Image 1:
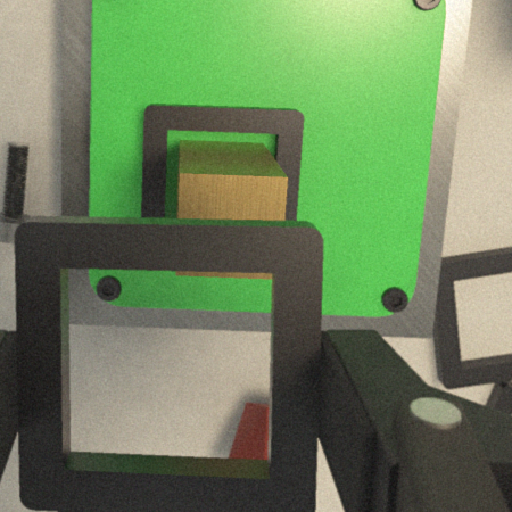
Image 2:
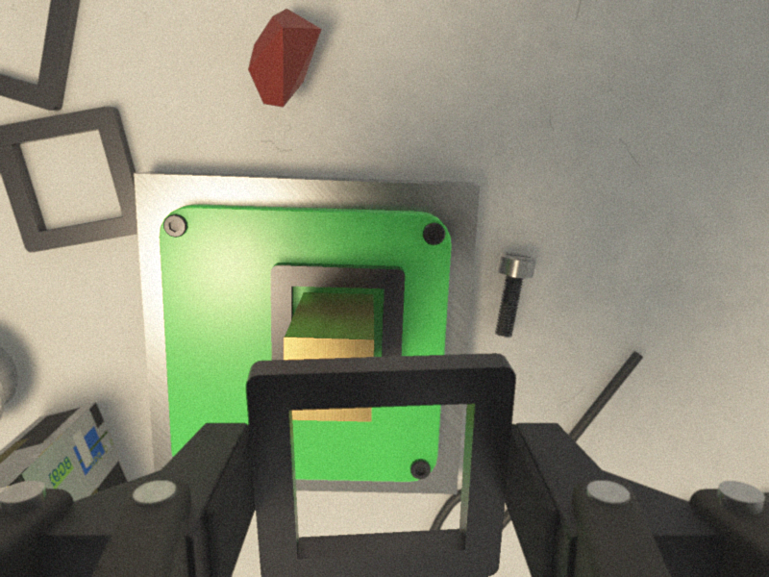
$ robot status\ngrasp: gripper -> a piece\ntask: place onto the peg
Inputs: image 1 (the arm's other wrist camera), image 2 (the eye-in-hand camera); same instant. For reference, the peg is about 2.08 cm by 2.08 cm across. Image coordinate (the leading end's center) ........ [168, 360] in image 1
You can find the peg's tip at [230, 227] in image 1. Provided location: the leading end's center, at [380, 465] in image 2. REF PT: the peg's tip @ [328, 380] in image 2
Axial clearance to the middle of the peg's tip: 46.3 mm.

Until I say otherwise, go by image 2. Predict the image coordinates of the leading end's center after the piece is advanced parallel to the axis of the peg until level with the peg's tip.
[377, 359]

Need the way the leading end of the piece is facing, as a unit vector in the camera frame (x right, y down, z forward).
[-0.08, -0.34, 0.94]

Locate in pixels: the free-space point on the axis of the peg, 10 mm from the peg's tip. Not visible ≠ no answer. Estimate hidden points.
[325, 398]

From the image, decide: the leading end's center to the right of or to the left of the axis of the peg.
Right

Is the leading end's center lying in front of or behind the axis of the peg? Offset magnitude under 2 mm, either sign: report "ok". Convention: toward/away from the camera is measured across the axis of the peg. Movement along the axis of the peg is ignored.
In front

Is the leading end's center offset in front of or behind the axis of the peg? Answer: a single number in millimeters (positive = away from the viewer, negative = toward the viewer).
-6.1

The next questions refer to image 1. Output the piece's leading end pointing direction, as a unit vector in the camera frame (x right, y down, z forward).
[0.08, -0.11, 0.99]

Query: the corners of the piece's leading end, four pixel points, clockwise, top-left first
[24, 215], [319, 220], [310, 503], [29, 489]

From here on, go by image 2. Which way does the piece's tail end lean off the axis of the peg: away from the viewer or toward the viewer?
Away

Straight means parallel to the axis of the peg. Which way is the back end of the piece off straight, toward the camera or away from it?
Away from the camera, by 5°.

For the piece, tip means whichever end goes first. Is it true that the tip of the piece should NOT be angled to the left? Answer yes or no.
yes

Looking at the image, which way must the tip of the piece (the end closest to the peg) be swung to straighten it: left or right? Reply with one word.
right

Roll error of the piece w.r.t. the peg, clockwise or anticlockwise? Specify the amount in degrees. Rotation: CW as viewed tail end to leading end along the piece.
Anticlockwise, 2°

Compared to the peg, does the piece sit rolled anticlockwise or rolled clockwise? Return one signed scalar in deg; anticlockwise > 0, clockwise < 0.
2

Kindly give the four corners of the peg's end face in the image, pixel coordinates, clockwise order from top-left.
[284, 337], [374, 339], [371, 421], [284, 419]

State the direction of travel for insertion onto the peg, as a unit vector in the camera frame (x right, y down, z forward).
[-0.02, -0.25, 0.97]

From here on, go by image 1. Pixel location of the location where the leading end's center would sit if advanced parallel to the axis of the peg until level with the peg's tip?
[172, 252]

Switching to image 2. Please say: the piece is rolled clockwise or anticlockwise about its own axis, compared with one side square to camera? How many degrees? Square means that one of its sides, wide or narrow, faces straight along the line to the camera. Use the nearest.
Clockwise, 6°

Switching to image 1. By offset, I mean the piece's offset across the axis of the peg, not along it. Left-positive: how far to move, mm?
-12.0 mm

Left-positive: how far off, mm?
12.0 mm
